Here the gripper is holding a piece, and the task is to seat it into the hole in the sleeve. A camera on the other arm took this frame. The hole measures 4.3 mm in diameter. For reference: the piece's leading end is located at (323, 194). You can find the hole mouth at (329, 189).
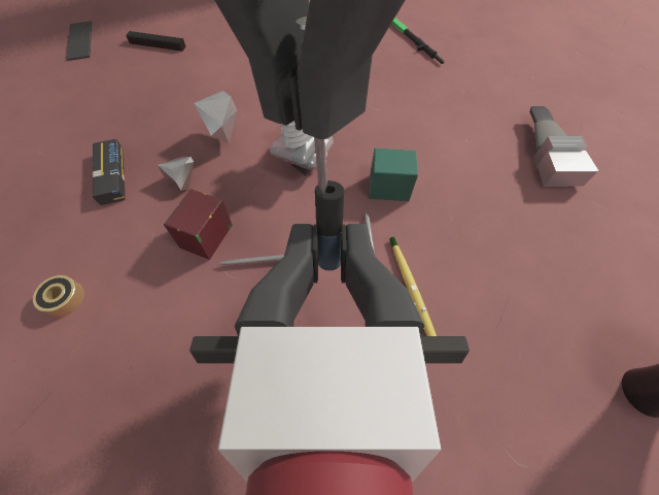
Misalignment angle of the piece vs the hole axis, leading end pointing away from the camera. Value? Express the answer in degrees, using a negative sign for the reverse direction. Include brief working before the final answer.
If it were straight, the piece would be seen about 49° from end-on
It's seen about 51° from end-on
Its back end leans 51 - 49 = 2° further from the camera, so its leading end points nearer to the camera
So: -2

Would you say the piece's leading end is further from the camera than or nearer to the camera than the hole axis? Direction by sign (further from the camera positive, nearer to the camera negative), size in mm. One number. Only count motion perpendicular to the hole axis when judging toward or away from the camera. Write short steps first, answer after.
Leading end at (323, 194), hole at (329, 189)
Gap along the axis ≈ 0.2 mm
Pushed straight in, it lands at (323, 194)
Its miss has a component of 5.1 px nearer to the camera
Scale that way ≈ 1.74 px/mm
Offset = 5.1 / 1.74 = 2.9 mm
So: -2.9

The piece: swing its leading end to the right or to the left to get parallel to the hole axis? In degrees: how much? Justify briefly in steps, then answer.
Leading end at (323, 194)
20 mm back along its center line: (320, 147)
If it were straight, that would be at (322, 148)
The difference has a component of 2.6 px to the left
At about 2.98 px/mm, that's 2.6 / 2.98 = 0.9 mm
Its back end leans asin(0.9 / 20) = 3° that way, so its leading end points to the right
So: Left, 3°

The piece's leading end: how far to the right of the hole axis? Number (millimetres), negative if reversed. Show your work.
Leading end at (323, 194), hole at (329, 189)
Gap along the axis ≈ 0.2 mm
Pushed straight in, it lands at (323, 194)
Its miss has a component of 6.0 px to the left
Scale that way ≈ 2.63 px/mm
Offset = 6.0 / 2.63 = 2.3 mm
So: -2.3
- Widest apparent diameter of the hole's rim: 11 px
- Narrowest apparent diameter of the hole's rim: 7 px
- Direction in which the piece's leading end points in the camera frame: [0.04, 0.68, 0.74]
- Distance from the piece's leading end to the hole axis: 3.7 mm
